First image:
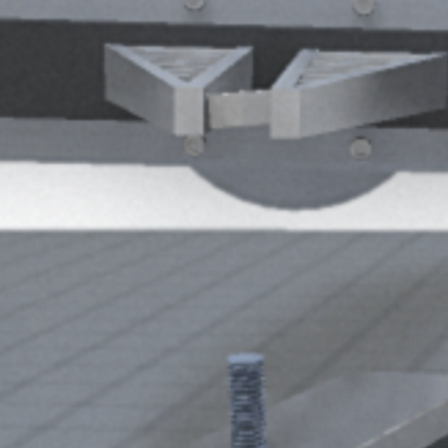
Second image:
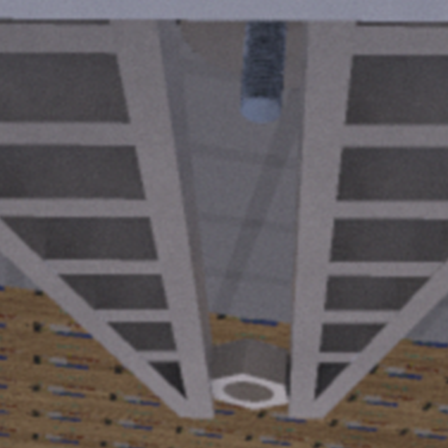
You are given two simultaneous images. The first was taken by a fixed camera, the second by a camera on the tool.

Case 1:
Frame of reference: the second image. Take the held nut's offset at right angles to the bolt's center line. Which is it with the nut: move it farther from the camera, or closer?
Move it closer to the camera, 1 mm.

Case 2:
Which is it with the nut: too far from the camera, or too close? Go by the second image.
Too far from the camera, 1 mm.

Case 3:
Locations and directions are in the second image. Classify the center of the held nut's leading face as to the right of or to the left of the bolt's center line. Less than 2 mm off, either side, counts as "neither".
neither

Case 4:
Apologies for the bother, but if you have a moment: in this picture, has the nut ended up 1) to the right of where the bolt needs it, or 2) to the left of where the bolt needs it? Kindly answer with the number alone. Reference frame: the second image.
1
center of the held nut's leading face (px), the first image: (242, 126)
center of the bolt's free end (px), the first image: (245, 357)
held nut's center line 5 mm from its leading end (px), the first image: (239, 93)
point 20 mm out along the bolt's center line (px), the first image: (240, 230)
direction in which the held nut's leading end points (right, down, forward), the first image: [0.08, 0.98, 0.16]
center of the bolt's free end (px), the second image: (260, 111)
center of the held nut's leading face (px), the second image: (253, 355)
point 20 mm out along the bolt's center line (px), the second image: (252, 238)
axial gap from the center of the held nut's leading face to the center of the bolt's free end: 36 mm
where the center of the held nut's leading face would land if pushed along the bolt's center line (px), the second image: (268, 117)
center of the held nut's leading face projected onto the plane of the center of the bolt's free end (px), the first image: (251, 358)

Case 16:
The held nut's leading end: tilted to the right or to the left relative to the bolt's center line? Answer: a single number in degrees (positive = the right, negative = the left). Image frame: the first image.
3
